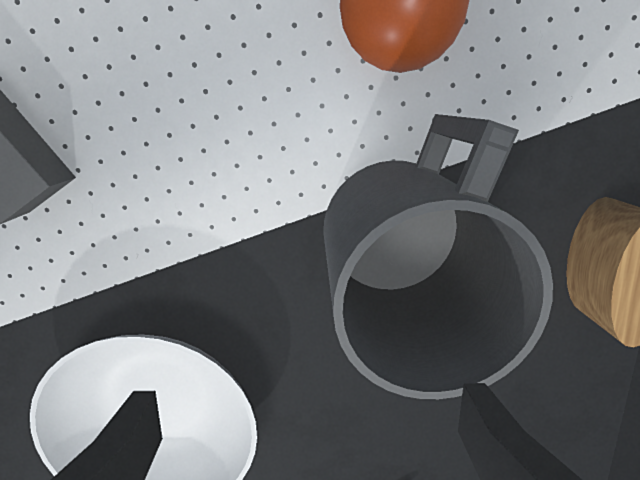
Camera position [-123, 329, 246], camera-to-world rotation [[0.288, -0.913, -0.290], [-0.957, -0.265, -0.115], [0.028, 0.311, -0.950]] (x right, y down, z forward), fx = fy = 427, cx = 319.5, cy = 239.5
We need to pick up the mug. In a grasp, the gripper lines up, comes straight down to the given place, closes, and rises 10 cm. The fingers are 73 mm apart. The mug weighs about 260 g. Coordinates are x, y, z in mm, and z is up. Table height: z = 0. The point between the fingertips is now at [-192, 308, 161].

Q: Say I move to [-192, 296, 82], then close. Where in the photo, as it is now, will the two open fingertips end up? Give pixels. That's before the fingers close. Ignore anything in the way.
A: [249, 290] and [422, 287]

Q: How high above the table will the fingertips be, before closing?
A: 82 mm

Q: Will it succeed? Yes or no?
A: Yes

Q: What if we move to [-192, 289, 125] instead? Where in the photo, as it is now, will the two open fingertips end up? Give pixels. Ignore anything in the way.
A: [253, 349] and [475, 345]

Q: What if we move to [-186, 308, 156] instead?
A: [169, 383] and [463, 377]

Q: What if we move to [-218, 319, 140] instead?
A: [130, 426] and [372, 420]

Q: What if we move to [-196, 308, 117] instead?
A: [199, 334] and [412, 330]

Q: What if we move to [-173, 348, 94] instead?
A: [119, 222] and [318, 220]

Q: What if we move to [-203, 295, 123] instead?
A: [229, 370] and [445, 365]
